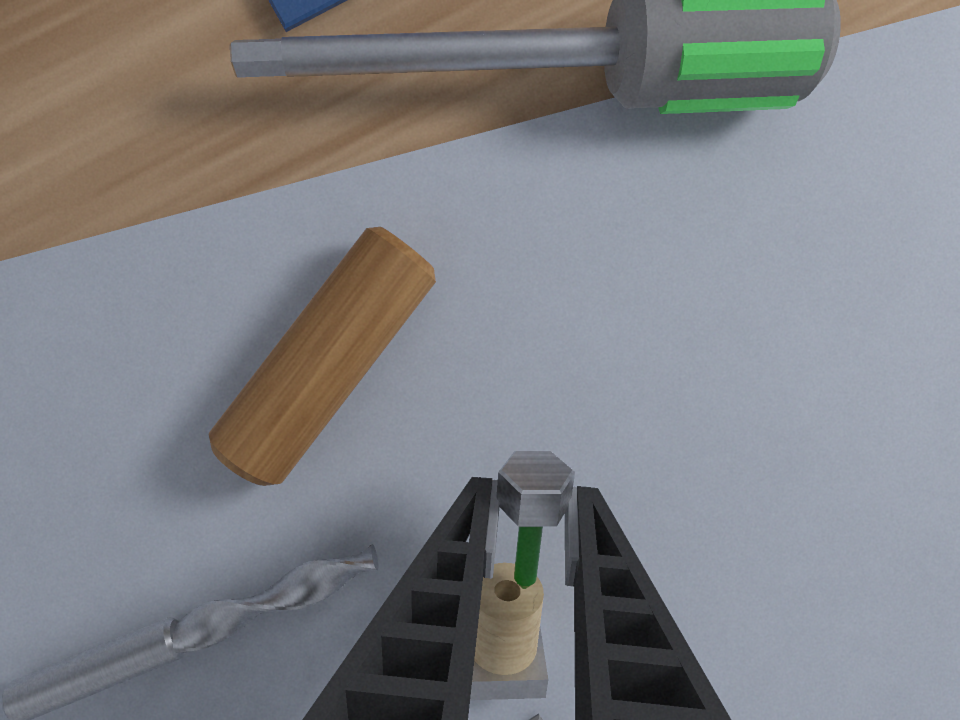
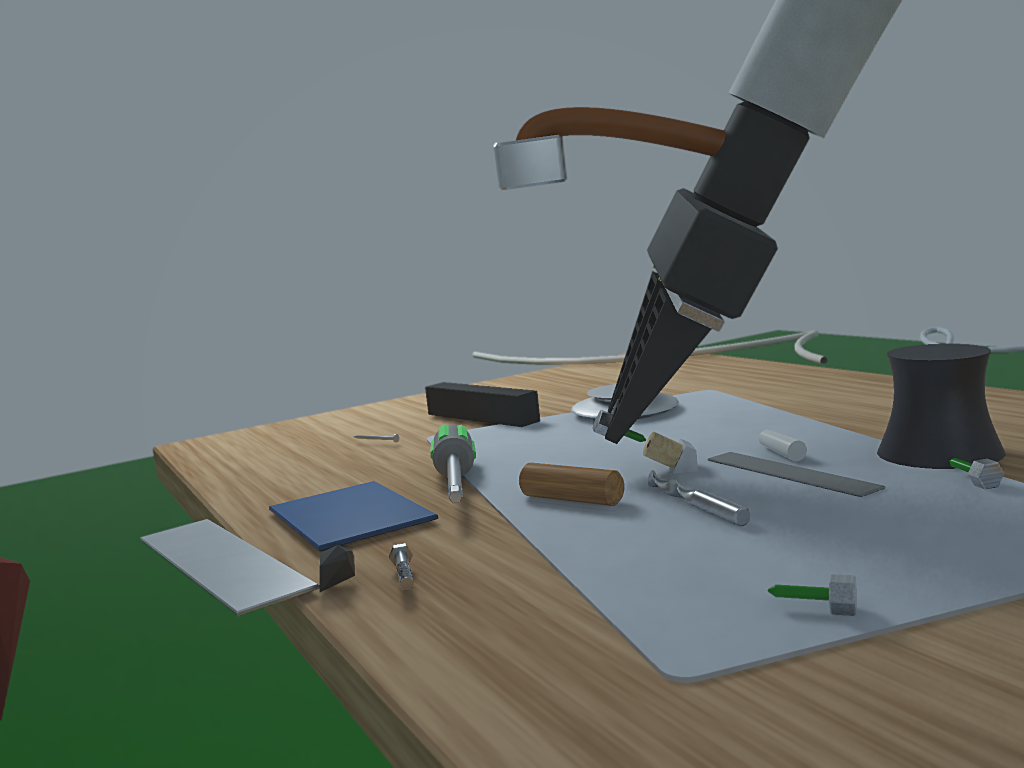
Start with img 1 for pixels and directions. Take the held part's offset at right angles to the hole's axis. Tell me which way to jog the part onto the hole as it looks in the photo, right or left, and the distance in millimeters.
Left, 3.3 millimeters
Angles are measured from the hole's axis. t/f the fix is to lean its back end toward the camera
true
